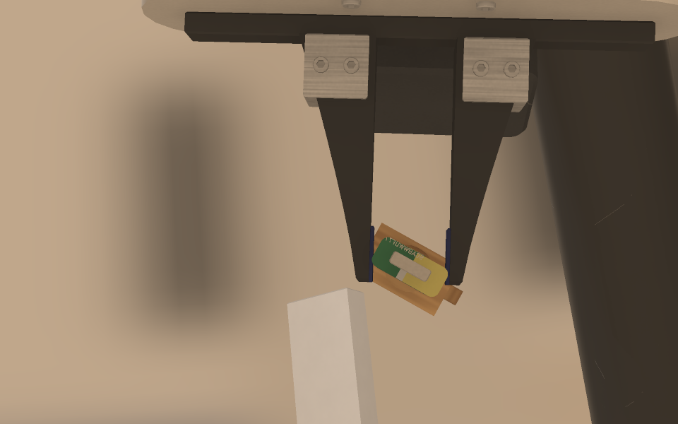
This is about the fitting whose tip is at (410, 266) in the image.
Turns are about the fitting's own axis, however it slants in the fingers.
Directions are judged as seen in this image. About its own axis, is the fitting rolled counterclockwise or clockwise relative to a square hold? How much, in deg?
clockwise, 27°
